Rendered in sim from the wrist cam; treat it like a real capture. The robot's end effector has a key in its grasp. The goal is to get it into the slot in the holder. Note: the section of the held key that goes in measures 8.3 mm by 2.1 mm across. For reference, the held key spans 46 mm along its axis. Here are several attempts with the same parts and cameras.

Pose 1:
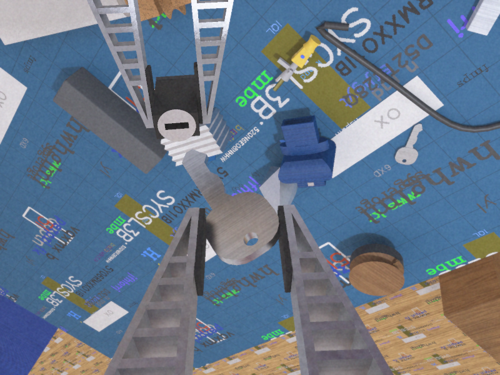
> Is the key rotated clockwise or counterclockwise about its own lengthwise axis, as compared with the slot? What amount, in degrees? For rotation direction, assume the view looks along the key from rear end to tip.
17° counterclockwise
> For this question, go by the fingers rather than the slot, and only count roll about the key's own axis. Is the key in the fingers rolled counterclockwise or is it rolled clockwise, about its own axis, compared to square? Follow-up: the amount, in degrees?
16° counterclockwise
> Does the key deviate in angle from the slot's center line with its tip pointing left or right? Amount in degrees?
22° left
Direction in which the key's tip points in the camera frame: [-0.48, -0.61, 0.63]
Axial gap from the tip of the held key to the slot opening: 24.3 mm

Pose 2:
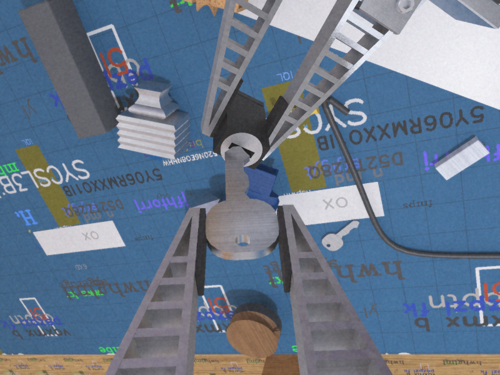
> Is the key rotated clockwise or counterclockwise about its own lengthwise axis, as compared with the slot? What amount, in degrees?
31° counterclockwise
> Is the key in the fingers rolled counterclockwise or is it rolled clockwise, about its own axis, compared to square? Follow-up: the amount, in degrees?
0°
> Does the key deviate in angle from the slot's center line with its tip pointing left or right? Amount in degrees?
1° left
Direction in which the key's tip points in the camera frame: [-0.06, -0.66, 0.75]
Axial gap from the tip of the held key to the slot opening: 0.7 mm

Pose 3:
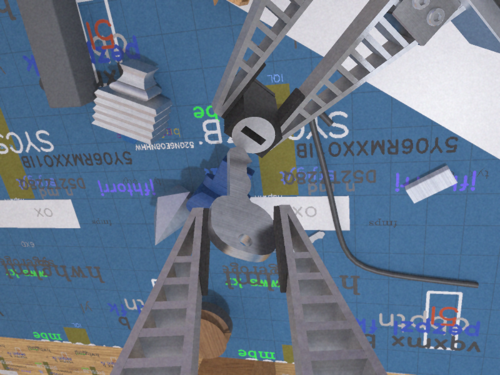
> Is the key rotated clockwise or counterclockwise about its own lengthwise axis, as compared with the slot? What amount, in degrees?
14° counterclockwise
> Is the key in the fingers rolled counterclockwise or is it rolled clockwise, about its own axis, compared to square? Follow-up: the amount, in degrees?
27° clockwise
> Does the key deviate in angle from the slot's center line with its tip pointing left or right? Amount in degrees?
0°
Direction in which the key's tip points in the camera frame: [-0.04, -0.65, 0.76]
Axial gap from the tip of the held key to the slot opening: 0.1 mm

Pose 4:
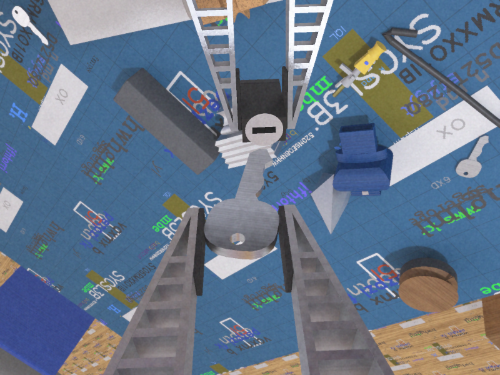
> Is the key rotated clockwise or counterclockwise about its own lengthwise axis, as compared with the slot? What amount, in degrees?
1° clockwise
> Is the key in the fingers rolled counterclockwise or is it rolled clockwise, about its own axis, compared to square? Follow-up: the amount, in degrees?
0°
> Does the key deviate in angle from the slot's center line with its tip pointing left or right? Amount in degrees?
13° right
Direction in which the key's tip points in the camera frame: [0.18, -0.63, 0.75]
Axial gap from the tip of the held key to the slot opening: 17.8 mm

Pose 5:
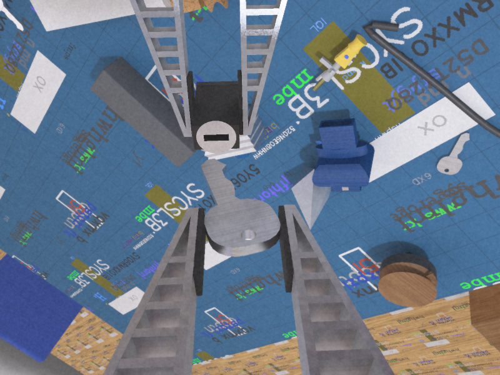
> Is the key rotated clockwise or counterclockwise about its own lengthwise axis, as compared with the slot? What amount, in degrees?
0°
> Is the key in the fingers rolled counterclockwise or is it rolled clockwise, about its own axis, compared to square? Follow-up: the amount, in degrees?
1° counterclockwise
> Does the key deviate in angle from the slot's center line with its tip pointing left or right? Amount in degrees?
15° left
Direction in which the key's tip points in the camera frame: [-0.31, -0.53, 0.79]
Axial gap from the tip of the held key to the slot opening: 11.6 mm

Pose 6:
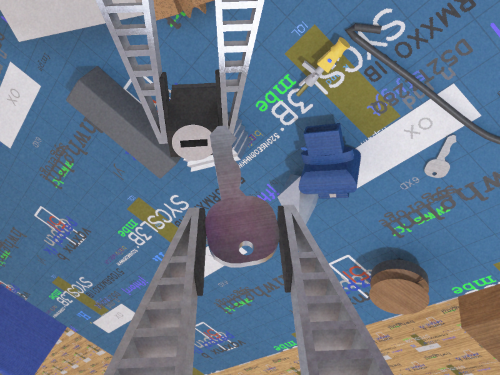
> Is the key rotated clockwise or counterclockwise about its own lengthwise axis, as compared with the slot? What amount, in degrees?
0°
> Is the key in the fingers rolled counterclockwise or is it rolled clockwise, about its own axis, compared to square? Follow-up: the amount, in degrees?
2° clockwise
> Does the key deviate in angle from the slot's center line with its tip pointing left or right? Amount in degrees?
8° left
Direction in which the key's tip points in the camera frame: [-0.19, -0.85, 0.49]
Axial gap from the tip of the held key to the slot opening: 1.4 mm

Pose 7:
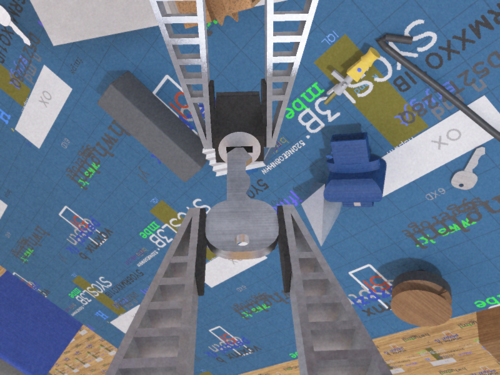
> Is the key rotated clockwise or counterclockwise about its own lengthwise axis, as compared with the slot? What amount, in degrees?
0°
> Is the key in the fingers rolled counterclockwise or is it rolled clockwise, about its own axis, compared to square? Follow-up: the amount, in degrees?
0°
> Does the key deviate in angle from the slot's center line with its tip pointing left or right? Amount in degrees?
0°
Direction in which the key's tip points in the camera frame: [-0.04, -0.65, 0.76]
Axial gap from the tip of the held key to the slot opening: 0.2 mm

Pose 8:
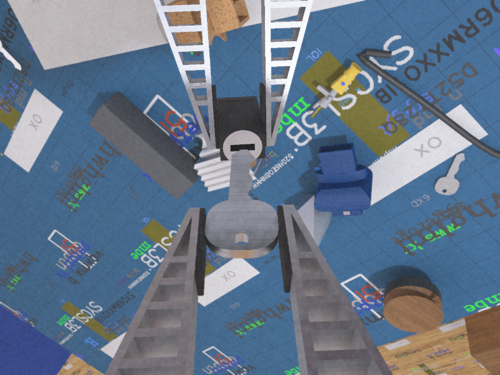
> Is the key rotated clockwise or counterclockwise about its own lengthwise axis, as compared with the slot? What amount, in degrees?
0°
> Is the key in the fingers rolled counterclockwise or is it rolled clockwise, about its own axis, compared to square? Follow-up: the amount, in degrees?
0°
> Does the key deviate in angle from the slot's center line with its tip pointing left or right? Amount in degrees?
6° right
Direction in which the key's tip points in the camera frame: [0.01, -0.63, 0.78]
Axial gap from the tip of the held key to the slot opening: 9.2 mm
